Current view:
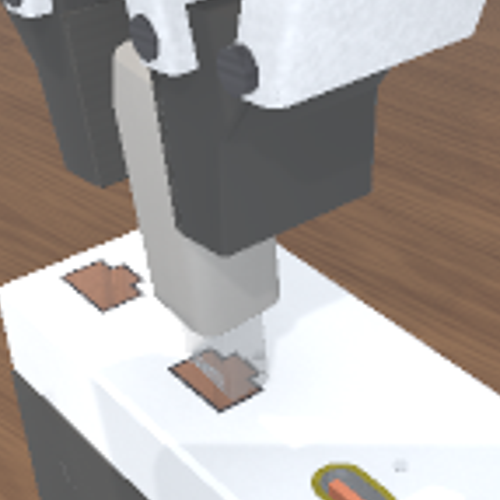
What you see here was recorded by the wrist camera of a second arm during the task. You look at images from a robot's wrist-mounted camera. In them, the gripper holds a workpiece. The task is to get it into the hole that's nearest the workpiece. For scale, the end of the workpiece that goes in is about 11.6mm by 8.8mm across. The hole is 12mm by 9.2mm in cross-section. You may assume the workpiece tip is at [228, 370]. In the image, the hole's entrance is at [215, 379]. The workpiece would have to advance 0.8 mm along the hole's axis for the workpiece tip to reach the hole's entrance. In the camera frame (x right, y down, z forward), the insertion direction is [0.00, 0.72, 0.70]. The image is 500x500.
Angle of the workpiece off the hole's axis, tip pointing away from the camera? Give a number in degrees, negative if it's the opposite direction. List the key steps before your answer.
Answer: Tip at [228, 370]
20 mm back along its center line: [212, 266]
If it were straight, that would be at [222, 257]
The difference has a component of 8.4 px towards the camera
At about 4.11 px/mm, that's 8.4 / 4.11 = 2.0 mm
Its tail end leans asin(2.0 / 20) = 6° that way, so its tip points away from the camera
=> +6
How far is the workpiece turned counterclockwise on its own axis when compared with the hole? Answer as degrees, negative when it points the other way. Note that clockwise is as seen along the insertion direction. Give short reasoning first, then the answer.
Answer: Across its tip, its midline runs from [204, 384] to [251, 356]
Matched to the hole, that would run from [204, 385] to [251, 356]
So it's rolled about 1° clockwise
=> -1
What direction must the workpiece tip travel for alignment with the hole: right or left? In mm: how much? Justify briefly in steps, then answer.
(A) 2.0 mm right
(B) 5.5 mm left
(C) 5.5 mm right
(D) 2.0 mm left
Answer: Tip at [228, 370], hole at [215, 379]
Gap along the axis ≈ 0.8 mm
Pushed straight in, it lands at [228, 374]
Its miss has a component of 13.3 px right
Scale that way ≈ 6.68 px/mm
Offset = 13.3 / 6.68 = 2.0 mm
=> D
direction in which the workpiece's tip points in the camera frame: [0.06, 0.63, 0.77]
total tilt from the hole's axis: 7°
